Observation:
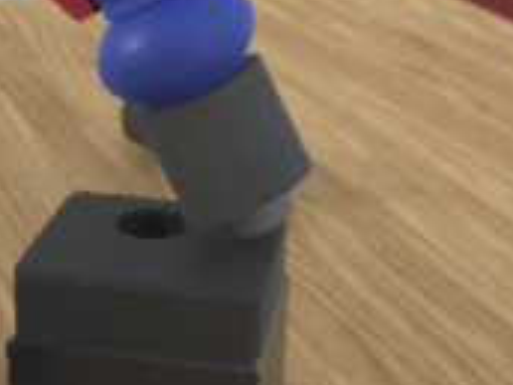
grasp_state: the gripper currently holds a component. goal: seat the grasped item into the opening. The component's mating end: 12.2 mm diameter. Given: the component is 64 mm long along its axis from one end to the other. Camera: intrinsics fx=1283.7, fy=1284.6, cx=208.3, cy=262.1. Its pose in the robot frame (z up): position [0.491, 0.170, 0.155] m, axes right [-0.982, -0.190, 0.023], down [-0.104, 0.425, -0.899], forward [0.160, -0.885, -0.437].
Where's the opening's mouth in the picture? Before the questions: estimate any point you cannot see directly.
[152, 222]
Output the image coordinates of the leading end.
[265, 221]
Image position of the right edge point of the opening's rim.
[186, 223]
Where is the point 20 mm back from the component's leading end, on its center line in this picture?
[215, 121]
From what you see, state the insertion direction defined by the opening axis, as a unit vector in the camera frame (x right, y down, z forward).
[-0.02, 0.90, 0.44]
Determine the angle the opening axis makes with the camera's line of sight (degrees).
65.8
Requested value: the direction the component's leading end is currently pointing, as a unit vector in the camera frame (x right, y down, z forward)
[0.44, 0.85, 0.28]
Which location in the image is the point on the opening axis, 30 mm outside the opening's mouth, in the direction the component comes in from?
[152, 66]
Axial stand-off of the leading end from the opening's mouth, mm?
5 mm
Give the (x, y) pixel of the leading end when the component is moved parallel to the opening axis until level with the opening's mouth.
[264, 247]
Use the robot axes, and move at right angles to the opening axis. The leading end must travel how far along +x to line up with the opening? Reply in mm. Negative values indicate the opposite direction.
+22
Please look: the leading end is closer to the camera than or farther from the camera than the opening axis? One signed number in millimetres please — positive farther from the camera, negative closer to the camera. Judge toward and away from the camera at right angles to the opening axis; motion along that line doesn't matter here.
-9
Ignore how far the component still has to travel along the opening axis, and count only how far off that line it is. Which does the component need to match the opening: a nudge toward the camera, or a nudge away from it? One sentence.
It needs a nudge away from the camera.
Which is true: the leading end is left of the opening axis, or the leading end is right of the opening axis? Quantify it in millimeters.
21 mm right
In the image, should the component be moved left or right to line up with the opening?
Left
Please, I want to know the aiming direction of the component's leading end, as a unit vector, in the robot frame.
[-0.48, 0.03, -0.88]
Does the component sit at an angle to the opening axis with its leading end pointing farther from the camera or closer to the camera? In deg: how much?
7.5 deg closer
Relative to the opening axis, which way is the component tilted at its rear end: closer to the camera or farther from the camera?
Farther
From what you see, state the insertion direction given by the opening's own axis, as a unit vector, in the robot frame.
[0.00, 0.00, -1.00]
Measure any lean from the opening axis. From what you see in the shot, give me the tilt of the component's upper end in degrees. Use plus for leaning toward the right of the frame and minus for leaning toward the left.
-27.7°
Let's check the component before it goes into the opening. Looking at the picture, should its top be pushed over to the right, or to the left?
Right
